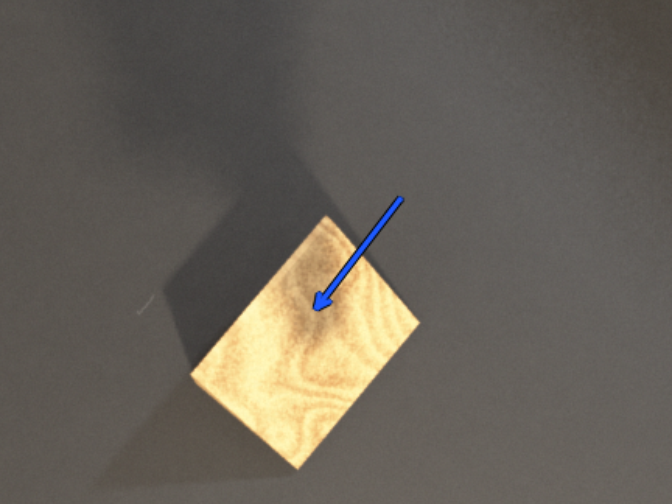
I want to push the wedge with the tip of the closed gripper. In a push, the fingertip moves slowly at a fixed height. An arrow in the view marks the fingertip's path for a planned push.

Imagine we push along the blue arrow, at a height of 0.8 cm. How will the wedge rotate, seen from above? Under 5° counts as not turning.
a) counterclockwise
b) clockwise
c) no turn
c
